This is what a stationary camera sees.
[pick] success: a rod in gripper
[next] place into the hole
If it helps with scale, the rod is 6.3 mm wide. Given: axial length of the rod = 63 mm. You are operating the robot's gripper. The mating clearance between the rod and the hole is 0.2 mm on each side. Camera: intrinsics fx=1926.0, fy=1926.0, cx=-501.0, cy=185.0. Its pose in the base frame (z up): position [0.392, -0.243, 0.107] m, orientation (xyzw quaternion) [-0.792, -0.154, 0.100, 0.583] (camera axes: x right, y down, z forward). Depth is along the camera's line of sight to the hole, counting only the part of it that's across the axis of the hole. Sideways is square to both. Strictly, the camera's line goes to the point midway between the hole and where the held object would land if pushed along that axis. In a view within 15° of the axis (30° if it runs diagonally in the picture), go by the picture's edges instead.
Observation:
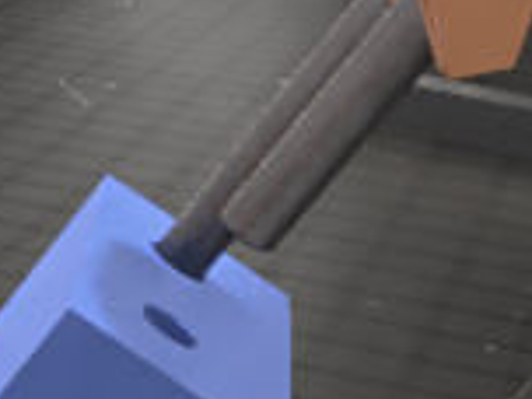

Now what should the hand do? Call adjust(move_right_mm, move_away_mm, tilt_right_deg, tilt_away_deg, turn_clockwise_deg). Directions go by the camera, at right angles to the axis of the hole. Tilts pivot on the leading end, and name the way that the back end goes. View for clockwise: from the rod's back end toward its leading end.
adjust(0.1, 0.0, 0, 0, 0)
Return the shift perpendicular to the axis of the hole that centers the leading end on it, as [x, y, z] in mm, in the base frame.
[0.1, 0.0, -0.1]
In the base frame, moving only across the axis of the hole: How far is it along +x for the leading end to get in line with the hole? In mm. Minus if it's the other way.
0
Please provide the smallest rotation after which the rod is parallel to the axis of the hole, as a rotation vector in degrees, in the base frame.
[0, 0, 0]
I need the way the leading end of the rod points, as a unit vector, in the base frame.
[-0.49, 0.00, -0.87]
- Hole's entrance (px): (169, 325)
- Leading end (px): (244, 234)
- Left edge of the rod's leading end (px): (218, 215)
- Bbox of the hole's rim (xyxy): [142, 304, 196, 347]
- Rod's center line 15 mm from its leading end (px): (340, 120)
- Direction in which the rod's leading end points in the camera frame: [-0.47, 0.77, 0.43]
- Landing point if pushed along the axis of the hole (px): (168, 325)
